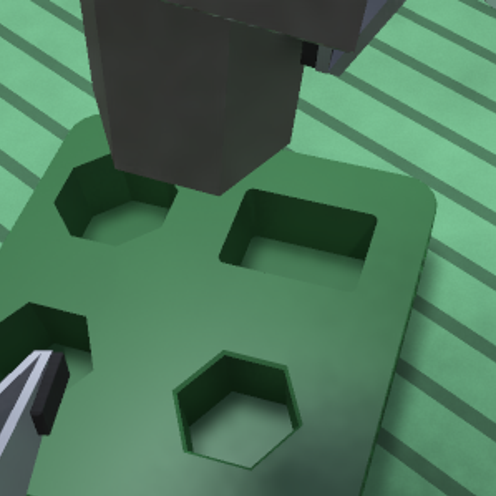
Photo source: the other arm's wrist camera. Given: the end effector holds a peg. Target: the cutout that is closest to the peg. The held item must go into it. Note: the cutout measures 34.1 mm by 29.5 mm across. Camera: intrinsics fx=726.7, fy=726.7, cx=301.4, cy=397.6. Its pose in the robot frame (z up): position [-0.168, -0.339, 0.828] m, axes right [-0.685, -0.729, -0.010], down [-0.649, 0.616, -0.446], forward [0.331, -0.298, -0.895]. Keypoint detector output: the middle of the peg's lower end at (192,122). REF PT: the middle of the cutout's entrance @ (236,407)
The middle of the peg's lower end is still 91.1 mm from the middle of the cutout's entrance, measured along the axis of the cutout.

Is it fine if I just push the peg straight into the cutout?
No. Tilt the peg's tail end 8 degrees to the left and 4 degrees further from the camera, pivoting on its tip. Twist it 5 degrees clockwise, as seen from its tail end. Move the peg 2.2 mm to the left and 4.5 mm nearer to the camera. Then guide it straight in.
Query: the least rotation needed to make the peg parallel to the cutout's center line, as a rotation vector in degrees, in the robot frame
[-5, 8, 0]
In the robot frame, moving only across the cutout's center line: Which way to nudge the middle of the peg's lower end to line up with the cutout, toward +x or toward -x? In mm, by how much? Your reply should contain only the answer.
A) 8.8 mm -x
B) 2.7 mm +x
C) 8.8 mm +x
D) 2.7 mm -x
D
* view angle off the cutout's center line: 26 degrees
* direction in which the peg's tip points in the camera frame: [-0.14, 0.40, 0.90]
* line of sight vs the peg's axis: 44 degrees
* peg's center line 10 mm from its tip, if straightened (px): (181,66)
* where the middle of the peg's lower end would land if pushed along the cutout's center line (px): (242,391)
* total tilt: 9 degrees
